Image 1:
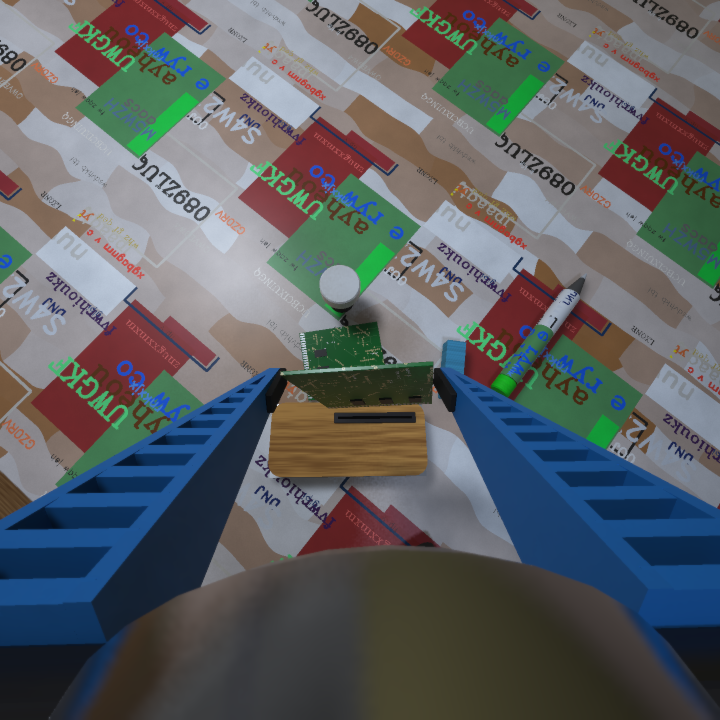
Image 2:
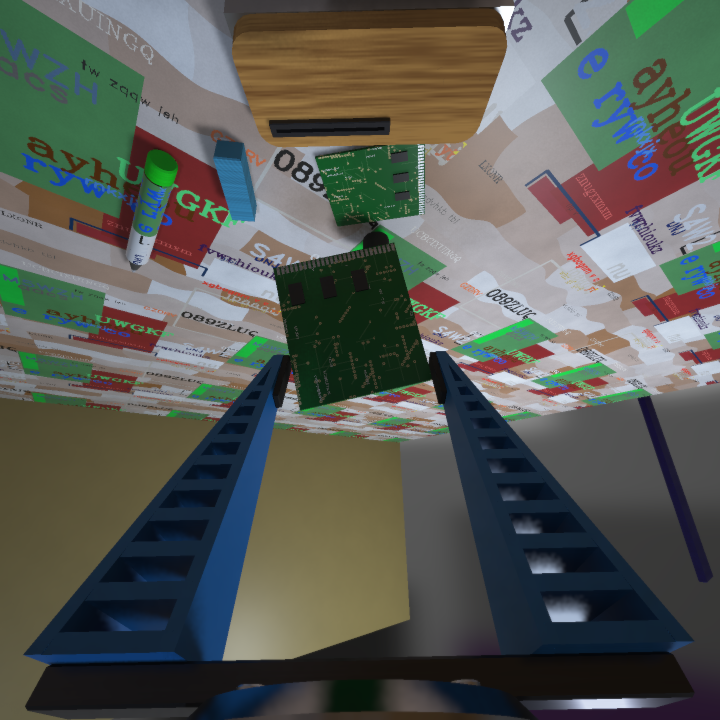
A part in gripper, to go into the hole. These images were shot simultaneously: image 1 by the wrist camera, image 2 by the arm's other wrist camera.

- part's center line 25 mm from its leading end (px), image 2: (346, 306)
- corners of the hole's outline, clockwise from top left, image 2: (276, 129), (383, 127), (383, 130), (277, 133)
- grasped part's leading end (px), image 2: (334, 255)
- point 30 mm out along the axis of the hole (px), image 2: (330, 179)
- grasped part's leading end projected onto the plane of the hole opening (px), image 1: (372, 425)
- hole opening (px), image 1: (375, 417)
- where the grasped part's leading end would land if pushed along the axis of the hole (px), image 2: (334, 119)
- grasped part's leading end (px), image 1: (379, 404)
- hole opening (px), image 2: (330, 130)
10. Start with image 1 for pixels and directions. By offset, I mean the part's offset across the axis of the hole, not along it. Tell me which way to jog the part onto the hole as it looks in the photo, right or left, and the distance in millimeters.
Right, 2.4 millimeters
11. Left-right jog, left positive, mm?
-2.4 mm
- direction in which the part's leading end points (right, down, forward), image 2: [-0.23, -0.95, 0.22]
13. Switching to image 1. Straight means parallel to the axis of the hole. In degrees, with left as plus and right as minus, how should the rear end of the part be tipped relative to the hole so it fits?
-12°
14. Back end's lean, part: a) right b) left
b
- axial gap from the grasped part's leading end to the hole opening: 75.1 mm
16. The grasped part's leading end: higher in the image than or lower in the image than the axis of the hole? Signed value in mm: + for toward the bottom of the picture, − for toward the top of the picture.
5.9
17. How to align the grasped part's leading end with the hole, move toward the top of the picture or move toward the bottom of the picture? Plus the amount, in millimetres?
5.9 mm up
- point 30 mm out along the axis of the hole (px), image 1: (377, 409)
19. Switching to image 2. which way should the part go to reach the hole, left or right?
left
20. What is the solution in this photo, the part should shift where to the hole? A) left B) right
A
